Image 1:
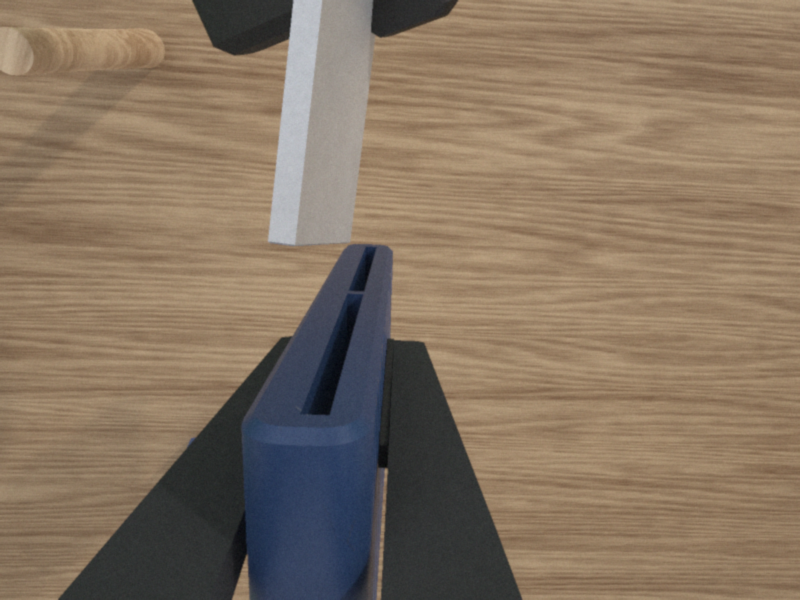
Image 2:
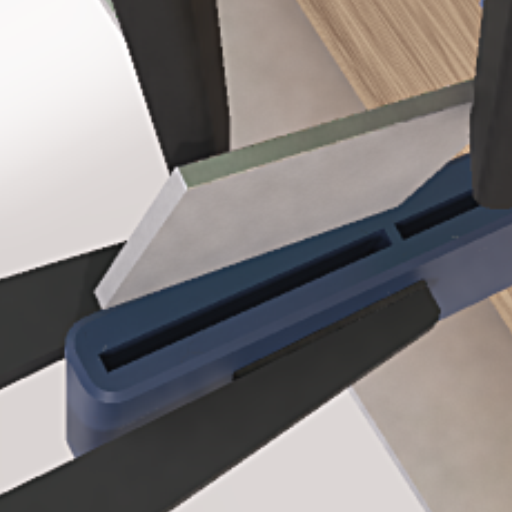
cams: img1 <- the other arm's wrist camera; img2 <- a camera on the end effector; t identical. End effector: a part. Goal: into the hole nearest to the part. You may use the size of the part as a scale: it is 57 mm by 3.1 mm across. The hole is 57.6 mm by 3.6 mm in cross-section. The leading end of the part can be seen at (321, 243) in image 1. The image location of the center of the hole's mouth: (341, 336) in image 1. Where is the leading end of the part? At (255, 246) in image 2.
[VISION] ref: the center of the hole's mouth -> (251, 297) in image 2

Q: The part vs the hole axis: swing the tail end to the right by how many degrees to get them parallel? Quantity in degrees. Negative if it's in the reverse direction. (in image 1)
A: -7
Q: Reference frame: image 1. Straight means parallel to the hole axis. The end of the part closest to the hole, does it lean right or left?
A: It leans left.
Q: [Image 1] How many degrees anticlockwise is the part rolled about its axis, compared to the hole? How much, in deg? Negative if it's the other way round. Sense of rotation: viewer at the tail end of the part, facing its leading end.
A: -1
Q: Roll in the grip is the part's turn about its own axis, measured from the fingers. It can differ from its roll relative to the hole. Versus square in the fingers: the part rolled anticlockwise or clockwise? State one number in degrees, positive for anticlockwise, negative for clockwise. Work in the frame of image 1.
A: 27
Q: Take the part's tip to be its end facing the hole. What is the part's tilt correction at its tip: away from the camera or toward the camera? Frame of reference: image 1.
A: The tip needs 8° away from the camera.
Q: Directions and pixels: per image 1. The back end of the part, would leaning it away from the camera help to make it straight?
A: No
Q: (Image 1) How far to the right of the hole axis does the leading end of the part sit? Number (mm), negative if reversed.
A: -3.3
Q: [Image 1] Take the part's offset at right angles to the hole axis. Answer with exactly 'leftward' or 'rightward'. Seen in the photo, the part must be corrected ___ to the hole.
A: rightward
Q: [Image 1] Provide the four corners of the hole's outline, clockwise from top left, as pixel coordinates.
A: (347, 293), (363, 294), (329, 415), (299, 414)
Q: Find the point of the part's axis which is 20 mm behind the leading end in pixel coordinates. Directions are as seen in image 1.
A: (336, 118)
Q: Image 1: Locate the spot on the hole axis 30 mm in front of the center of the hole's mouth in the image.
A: (342, 157)
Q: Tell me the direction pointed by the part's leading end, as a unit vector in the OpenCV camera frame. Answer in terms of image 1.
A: [-0.13, 0.99, 0.11]
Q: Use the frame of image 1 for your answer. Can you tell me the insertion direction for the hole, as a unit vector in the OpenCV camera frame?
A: [-0.04, 0.96, 0.27]
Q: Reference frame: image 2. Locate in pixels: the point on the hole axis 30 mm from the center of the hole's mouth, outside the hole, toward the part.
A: (280, 229)
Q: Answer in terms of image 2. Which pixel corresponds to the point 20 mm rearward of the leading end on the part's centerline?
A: (300, 198)
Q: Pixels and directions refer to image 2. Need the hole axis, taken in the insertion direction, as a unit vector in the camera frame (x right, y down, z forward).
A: [-0.24, 0.23, 0.94]
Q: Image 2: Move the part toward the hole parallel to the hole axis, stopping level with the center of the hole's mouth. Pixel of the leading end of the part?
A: (242, 281)
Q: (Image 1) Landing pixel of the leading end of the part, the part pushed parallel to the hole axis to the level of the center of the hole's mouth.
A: (321, 336)
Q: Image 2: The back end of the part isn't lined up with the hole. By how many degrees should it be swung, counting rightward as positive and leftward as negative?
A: -10°
